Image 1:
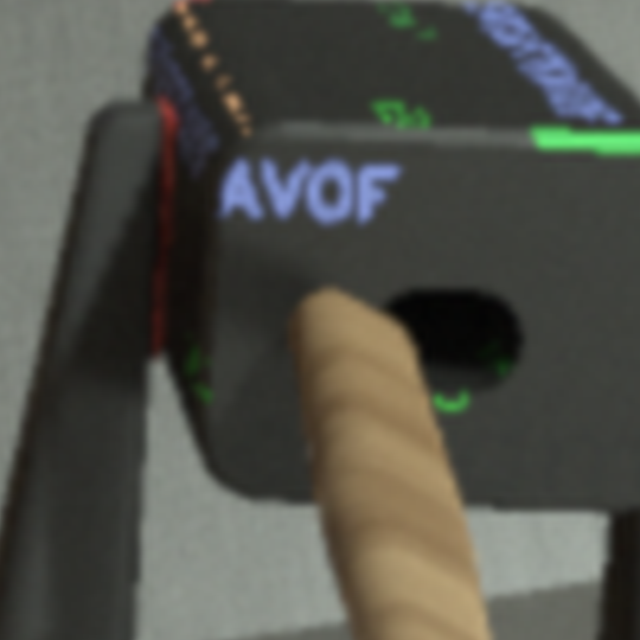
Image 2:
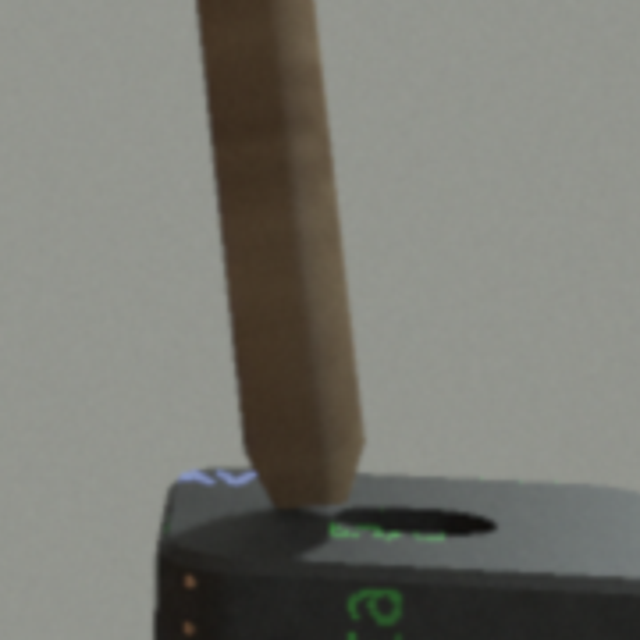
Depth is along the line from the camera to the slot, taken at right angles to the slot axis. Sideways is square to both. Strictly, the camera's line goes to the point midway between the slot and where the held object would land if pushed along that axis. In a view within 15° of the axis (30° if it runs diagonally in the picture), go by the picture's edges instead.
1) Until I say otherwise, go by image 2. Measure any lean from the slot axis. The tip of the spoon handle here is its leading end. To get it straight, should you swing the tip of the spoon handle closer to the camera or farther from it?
farther
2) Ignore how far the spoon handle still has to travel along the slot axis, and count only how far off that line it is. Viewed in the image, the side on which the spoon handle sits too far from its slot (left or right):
Left
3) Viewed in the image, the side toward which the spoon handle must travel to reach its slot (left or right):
Right
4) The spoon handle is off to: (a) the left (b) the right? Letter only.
a
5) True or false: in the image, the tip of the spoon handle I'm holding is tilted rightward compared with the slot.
True
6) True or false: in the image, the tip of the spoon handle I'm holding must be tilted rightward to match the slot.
False
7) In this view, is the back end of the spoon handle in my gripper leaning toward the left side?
Yes
